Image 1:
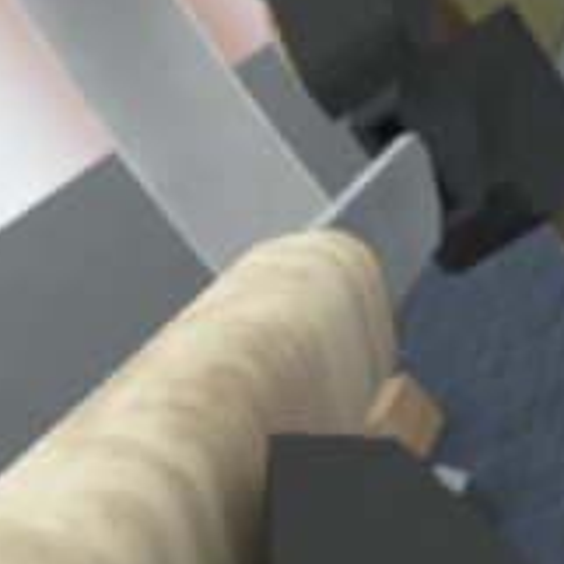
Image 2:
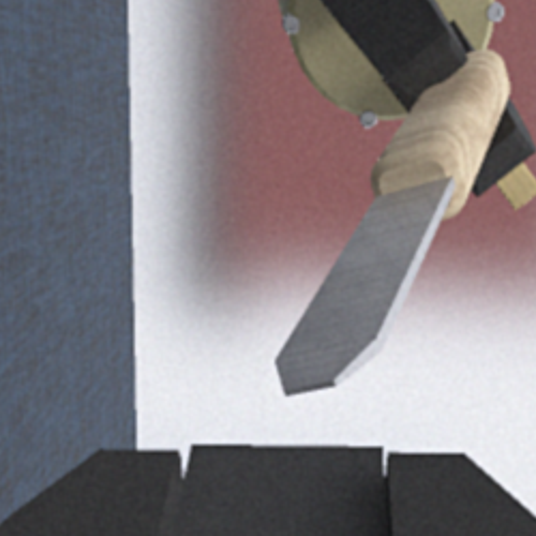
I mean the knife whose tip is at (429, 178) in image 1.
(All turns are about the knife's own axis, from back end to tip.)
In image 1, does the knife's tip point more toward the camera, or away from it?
Away

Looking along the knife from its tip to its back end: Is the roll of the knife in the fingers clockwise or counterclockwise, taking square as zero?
Clockwise

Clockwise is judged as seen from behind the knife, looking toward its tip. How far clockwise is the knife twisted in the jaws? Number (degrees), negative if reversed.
-16.7

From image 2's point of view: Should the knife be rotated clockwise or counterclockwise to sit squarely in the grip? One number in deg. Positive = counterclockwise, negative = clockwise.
16.7

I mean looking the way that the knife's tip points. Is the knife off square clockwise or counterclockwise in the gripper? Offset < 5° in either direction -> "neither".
Counterclockwise
